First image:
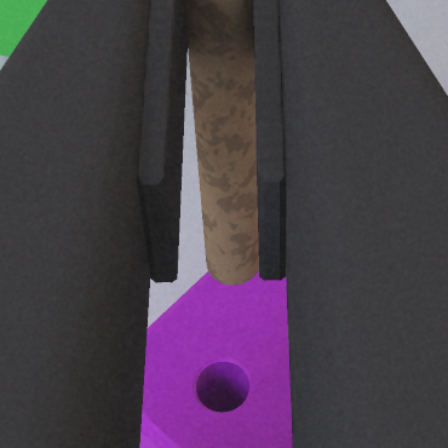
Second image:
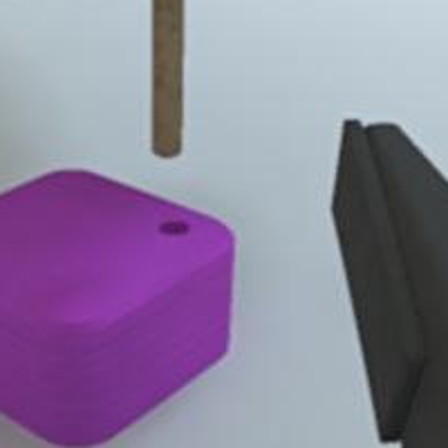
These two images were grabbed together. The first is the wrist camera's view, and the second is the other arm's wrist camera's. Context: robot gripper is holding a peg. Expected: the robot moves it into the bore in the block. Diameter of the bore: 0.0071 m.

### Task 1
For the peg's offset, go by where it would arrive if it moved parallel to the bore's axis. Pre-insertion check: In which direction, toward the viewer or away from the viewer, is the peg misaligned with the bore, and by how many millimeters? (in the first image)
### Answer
Away from the viewer, 4.9 mm
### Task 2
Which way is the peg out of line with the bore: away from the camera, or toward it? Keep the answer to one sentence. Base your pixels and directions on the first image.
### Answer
It is out of line away from the camera.
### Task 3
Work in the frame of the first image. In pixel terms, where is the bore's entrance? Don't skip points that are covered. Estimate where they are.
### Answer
[222, 384]
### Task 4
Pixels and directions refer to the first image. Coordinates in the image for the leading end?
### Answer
[233, 265]
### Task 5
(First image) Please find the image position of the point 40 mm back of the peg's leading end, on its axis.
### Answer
[220, 30]
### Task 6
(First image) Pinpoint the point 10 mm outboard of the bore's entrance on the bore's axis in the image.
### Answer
[219, 345]
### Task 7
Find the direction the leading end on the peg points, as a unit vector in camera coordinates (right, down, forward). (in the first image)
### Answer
[0.03, 0.73, 0.69]
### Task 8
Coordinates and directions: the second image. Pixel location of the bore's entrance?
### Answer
[174, 227]
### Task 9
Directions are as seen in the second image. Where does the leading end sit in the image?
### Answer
[166, 153]
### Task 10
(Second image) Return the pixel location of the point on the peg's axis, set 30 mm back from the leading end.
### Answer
[168, 14]
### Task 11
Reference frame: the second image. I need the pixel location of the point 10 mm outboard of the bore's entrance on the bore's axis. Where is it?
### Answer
[174, 186]
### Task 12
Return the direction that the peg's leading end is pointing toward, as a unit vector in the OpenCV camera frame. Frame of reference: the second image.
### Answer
[0.00, 0.88, 0.47]
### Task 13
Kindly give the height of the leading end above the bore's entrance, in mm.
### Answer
20.0 mm
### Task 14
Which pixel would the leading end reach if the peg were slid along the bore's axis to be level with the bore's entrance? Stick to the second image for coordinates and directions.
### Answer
[165, 237]
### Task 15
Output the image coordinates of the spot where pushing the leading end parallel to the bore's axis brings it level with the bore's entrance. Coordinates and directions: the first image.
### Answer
[238, 349]
